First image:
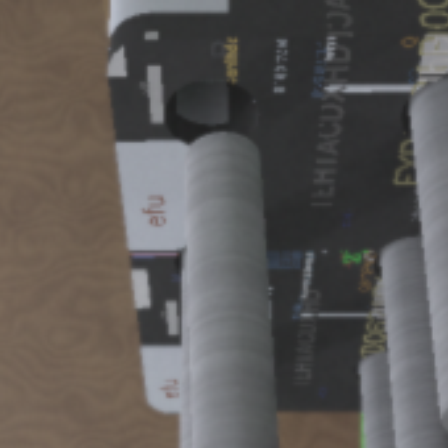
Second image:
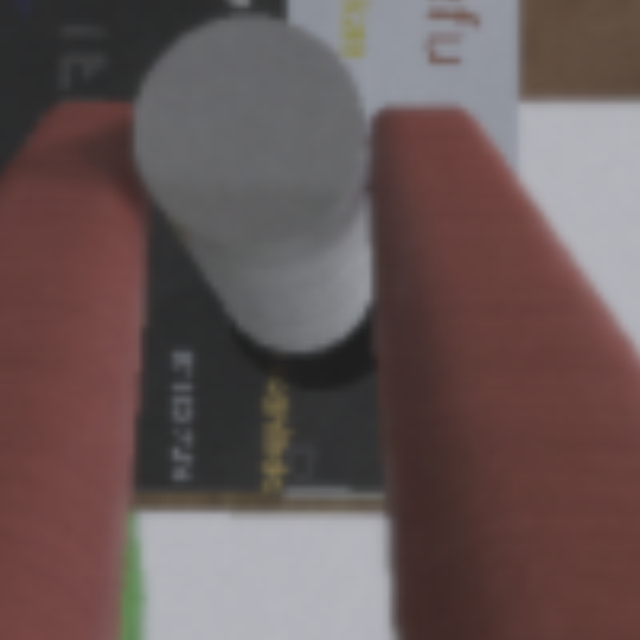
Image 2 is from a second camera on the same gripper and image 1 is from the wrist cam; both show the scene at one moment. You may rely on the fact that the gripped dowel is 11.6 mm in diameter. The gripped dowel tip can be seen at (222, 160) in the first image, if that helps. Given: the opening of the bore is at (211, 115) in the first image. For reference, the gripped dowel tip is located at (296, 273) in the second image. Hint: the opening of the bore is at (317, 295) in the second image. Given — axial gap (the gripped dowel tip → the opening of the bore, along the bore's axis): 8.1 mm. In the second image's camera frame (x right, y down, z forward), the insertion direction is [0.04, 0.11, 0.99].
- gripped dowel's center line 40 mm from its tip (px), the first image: (232, 384)
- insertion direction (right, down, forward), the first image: [0.00, -0.91, 0.42]
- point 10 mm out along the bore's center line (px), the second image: (318, 282)
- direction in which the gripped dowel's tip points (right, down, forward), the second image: [0.07, 0.11, 0.99]
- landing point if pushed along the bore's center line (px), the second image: (297, 284)
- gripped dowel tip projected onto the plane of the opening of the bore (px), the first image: (221, 119)
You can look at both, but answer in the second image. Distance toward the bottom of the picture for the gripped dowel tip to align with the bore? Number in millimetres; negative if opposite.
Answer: 1
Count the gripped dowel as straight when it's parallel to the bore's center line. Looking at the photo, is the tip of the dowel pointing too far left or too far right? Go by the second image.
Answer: It's pointing too far right.
